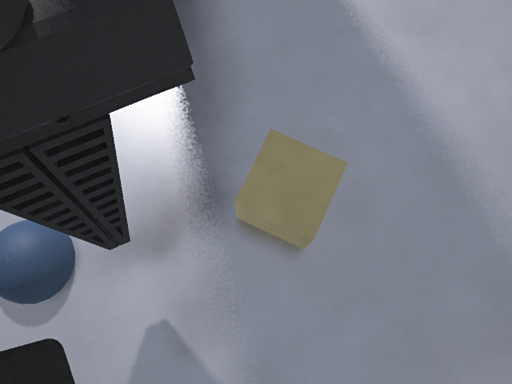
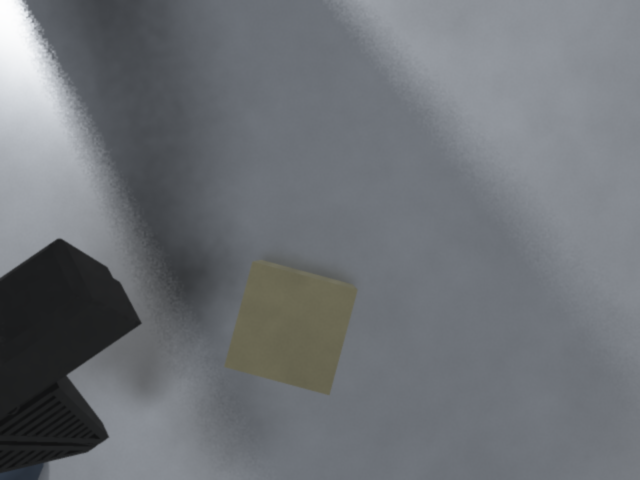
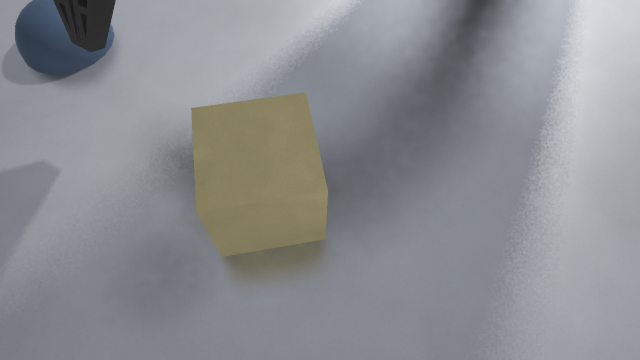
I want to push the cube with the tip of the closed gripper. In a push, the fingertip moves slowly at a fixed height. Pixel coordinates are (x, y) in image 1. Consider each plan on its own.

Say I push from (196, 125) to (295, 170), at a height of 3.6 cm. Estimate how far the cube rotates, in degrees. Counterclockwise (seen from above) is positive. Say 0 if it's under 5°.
-33

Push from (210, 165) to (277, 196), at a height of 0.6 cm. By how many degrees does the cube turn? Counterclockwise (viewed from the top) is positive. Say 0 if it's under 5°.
0

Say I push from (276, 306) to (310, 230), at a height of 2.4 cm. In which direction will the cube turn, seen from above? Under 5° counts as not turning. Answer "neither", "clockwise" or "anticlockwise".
anticlockwise
